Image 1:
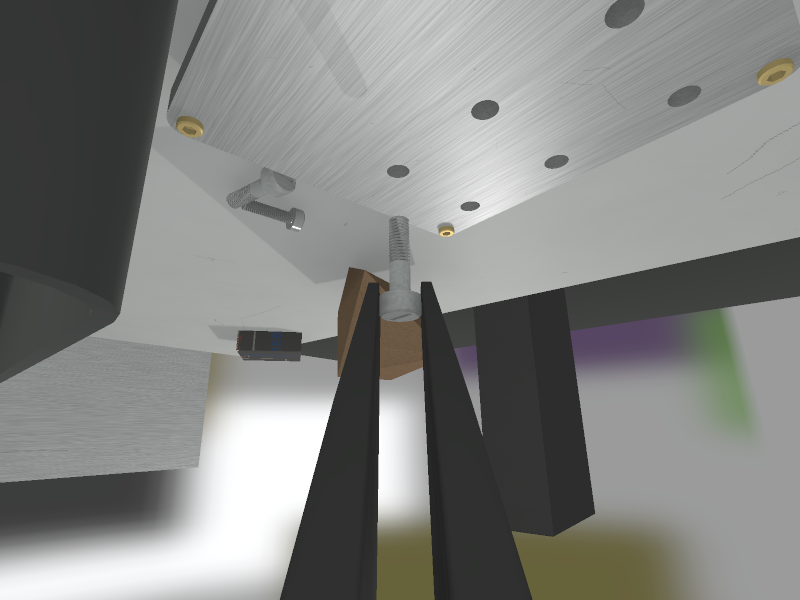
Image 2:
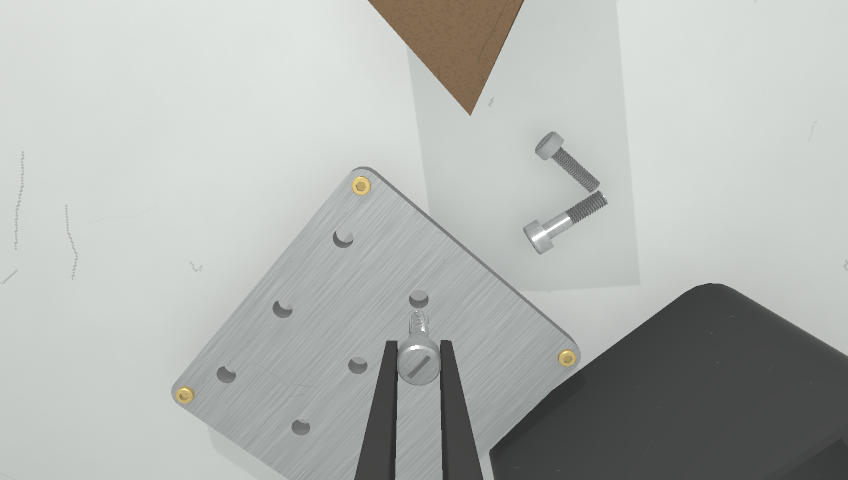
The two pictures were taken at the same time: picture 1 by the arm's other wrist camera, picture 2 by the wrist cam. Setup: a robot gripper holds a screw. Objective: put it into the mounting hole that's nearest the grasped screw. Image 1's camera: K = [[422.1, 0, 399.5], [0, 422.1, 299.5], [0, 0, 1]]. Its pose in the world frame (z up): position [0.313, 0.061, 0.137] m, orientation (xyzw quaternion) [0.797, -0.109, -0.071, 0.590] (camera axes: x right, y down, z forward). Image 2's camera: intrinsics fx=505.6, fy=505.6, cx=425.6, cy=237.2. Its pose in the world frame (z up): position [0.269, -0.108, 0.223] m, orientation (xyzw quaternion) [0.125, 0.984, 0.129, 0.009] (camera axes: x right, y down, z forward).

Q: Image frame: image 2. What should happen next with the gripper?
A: It's lined up and straight, so push it straight in.
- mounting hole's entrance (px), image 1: [398, 171]
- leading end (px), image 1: [399, 220]
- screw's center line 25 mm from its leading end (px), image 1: [400, 302]
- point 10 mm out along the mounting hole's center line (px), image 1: [398, 201]
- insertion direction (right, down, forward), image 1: [-0.02, -0.96, 0.29]
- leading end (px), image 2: [418, 319]
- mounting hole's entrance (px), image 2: [418, 299]
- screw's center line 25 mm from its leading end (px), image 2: [418, 359]
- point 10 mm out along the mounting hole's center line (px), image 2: [418, 311]
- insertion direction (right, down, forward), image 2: [-0.01, -0.26, 0.97]
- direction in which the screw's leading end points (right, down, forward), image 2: [-0.01, -0.26, 0.96]
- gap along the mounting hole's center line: 16.3 mm
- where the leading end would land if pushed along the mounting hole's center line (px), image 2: [418, 299]
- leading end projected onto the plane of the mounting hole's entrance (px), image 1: [398, 171]

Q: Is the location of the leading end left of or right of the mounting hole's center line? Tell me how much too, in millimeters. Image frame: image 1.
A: 0.0 mm
